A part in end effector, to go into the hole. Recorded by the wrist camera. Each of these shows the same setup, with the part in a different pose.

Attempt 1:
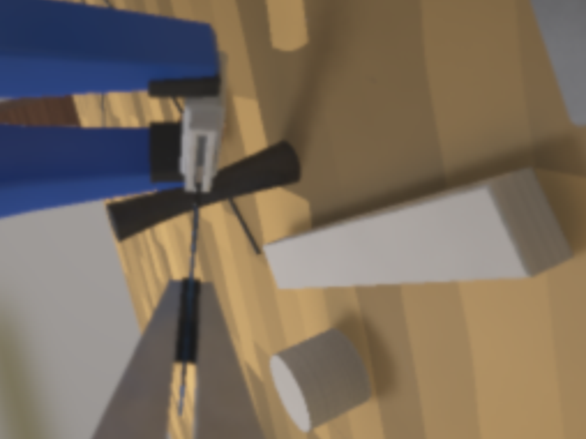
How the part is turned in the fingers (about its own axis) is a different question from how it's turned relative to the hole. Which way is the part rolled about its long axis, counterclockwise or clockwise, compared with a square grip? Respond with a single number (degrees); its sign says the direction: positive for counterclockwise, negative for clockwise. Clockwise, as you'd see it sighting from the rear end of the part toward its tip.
0.0
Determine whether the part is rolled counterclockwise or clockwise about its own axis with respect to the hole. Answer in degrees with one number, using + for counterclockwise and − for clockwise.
0.0
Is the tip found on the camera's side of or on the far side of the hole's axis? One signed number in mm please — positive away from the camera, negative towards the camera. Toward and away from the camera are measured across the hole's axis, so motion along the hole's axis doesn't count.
0
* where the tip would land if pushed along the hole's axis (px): [200, 163]

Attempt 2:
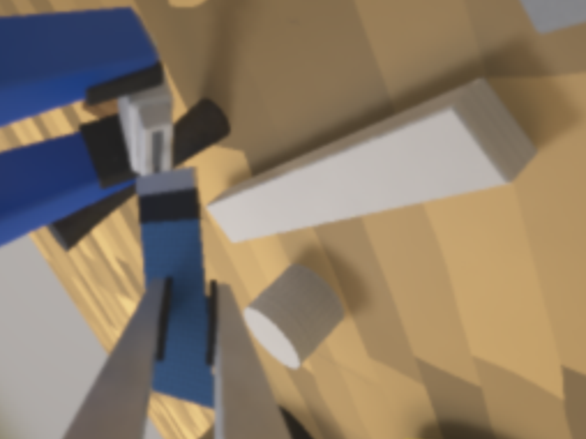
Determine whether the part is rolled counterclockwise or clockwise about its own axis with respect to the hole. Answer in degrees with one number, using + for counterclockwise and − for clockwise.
-30.9
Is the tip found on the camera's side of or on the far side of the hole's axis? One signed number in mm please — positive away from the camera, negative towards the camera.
-3
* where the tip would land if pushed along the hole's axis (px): [158, 151]

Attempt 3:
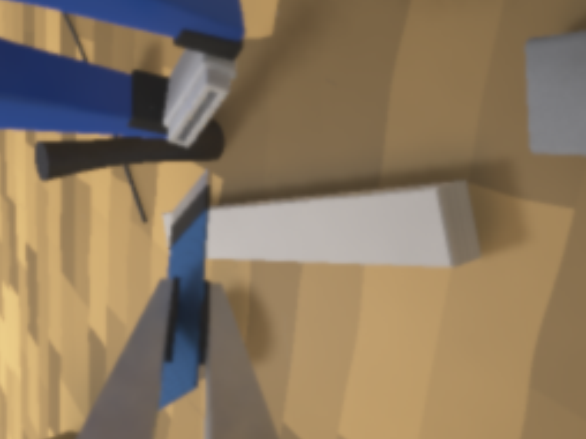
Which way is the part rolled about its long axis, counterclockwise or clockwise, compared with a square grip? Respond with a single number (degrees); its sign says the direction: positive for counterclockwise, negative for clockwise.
-20.9
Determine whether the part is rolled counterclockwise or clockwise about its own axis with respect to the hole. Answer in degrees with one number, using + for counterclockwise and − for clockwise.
0.0
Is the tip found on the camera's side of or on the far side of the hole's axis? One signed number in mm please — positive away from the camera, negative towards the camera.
0
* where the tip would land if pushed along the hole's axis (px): [197, 118]
